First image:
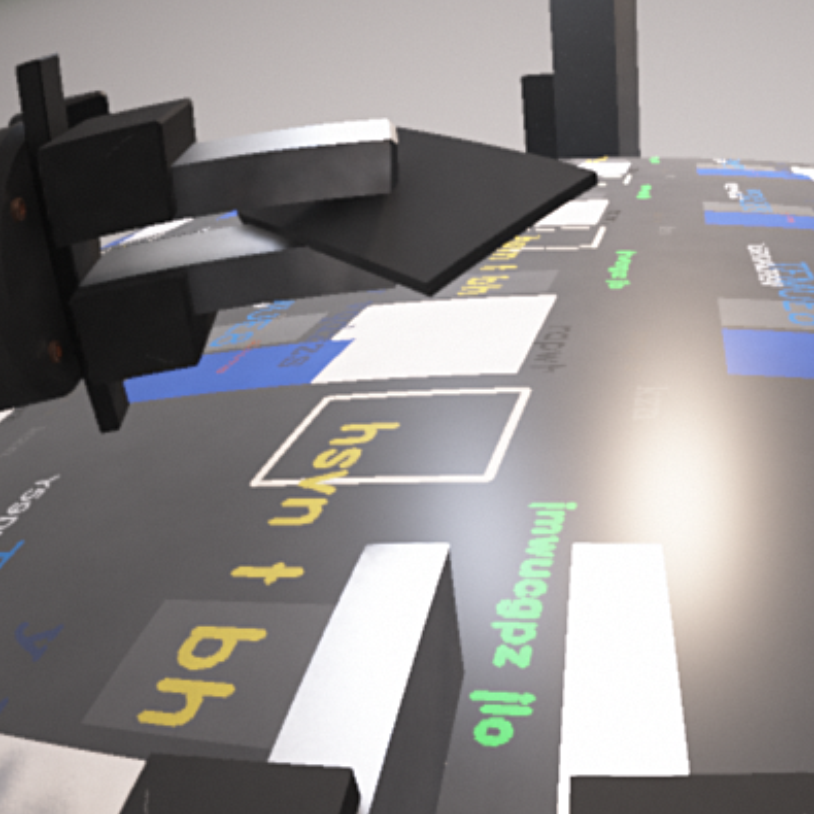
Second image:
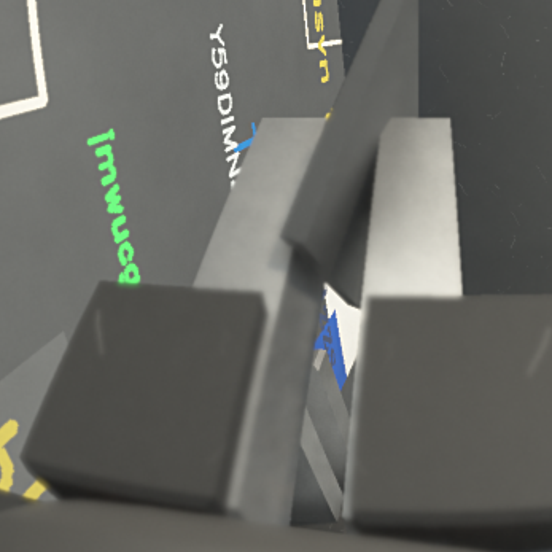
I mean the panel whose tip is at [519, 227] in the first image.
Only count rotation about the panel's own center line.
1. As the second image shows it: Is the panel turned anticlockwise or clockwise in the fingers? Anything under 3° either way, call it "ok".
clockwise
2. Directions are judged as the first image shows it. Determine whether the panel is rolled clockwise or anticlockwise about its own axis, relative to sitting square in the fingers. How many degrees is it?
18° anticlockwise
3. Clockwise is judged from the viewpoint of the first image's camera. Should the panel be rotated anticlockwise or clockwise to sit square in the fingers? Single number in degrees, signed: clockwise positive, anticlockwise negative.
18
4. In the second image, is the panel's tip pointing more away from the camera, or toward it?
away
